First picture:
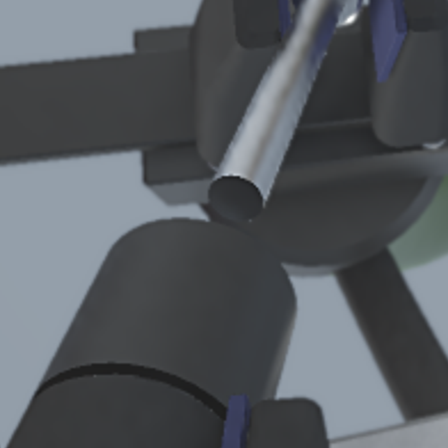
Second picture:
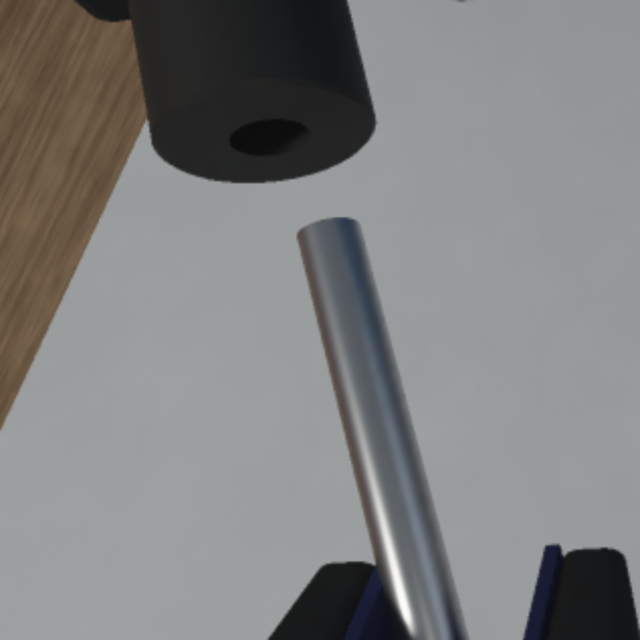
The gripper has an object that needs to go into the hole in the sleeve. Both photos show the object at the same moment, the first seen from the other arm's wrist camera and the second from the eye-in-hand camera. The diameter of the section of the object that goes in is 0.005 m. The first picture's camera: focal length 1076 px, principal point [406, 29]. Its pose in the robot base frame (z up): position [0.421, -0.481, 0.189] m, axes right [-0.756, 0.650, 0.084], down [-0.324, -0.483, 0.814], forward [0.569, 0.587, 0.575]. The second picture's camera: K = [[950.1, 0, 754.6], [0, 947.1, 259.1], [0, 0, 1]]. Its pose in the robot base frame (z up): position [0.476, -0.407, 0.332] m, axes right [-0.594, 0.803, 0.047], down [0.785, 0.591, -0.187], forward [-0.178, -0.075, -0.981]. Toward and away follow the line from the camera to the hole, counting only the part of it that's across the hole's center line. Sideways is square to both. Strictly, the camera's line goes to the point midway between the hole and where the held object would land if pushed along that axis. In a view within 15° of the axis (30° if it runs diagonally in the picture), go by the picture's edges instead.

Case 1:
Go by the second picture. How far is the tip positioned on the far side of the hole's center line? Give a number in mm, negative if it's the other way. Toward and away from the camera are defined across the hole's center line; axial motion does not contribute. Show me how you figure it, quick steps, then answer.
The second picture: tip at [329, 231], hole at [270, 138]
The first picture: tip at [235, 198], hole at [200, 293]
Let g be the gap along the axis, d the offset away from the second picture's camera, and s the offset to the right in the second picture
s ≈ 2.8 mm
In the second picture it looks 8.2 mm out along the axis: 0.87 g + 0.49 d - 0.01 s = 8.2
In the first picture it looks -0.1 mm across the axis (right is positive): -0.7 d + 0.71 s = -0.1
Solving: g = 7.8 mm, d = 3.0 mm
So: 3.0
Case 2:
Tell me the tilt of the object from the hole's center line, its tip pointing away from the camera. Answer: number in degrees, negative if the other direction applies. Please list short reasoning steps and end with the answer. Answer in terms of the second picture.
If it were straight, the object would be seen about 66° from end-on
It's seen about 65° from end-on
Its back end leans 66 - 65 = 1° towards the camera, so its tip points away from the camera
So: 1
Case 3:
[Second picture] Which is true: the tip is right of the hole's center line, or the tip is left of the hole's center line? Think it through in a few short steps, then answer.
Tip at [329, 231], hole at [270, 138]
Gap along the axis ≈ 7.7 mm
Pushed straight in, it lands at [311, 150]
Its miss has a component of 37.5 px right
Scale that way ≈ 13.17 px/mm
Offset = 37.5 / 13.17 = 2.8 mm
So: Right
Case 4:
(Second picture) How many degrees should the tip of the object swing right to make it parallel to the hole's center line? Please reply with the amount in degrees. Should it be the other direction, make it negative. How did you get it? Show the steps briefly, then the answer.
Tip at [329, 231]
30 mm back along its center line: [418, 587]
If it were straight, that would be at [408, 591]
The difference has a component of 11.2 px right
At about 14.61 px/mm, that's 11.2 / 14.61 = 0.8 mm
Its back end leans asin(0.8 / 30) = 2° that way, so its tip points left
So: 2
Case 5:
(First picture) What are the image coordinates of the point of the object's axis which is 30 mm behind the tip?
[309, 32]
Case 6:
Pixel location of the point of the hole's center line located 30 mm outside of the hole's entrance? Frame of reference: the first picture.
[276, 97]
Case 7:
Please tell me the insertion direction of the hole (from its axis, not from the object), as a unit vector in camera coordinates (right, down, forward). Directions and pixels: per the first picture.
[-0.11, 0.49, -0.87]
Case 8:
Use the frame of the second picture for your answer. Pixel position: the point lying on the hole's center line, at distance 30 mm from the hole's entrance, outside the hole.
[344, 495]
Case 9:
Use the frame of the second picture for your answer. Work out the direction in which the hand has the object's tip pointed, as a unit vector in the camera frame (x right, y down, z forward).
[-0.35, -0.90, 0.28]
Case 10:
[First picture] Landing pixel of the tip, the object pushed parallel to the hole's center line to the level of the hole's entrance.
[212, 257]
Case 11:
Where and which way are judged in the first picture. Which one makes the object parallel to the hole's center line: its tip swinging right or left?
Right
